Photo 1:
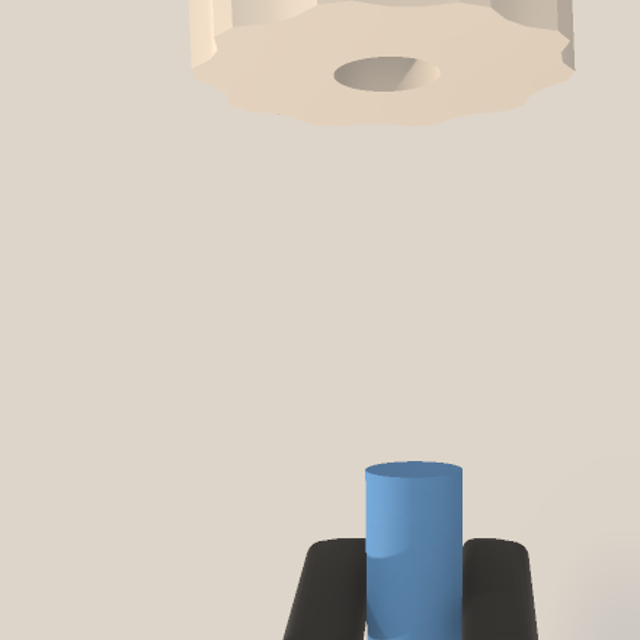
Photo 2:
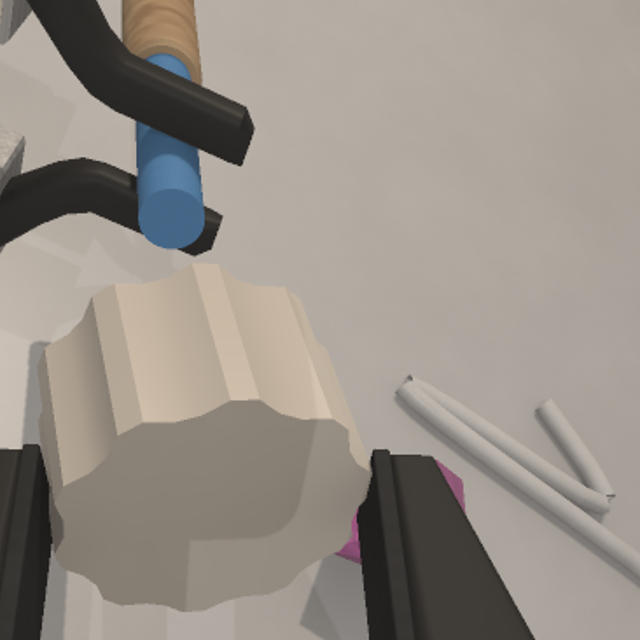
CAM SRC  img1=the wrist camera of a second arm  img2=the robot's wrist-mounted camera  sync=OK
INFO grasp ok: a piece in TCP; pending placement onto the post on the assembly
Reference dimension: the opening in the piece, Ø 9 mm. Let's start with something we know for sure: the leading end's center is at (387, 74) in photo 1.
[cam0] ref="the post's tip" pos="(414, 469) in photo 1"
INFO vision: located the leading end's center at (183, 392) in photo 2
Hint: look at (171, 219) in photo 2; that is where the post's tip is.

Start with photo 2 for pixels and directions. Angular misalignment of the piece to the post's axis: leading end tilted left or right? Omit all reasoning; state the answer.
Left

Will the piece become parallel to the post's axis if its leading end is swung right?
Yes

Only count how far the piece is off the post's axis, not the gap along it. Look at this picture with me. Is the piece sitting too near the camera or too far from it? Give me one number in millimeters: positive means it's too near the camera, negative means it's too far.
+2 mm

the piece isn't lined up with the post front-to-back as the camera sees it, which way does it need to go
back, away from the camera
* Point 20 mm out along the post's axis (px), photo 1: (413, 241)
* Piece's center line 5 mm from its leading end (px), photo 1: (384, 15)
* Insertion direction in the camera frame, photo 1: [0.00, 0.99, 0.14]
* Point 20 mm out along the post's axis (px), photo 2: (178, 323)
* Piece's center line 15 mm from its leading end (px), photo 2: (209, 498)
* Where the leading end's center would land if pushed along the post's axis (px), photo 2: (171, 204)
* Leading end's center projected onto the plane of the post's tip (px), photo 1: (389, 470)

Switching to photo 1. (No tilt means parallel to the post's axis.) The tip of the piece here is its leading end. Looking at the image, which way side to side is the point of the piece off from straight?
Right

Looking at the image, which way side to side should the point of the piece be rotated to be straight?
Left

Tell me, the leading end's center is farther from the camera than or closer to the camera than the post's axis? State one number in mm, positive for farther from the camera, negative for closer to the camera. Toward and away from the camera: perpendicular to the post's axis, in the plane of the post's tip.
-1

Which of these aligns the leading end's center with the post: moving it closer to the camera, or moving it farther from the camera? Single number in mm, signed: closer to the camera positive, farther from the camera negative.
-1
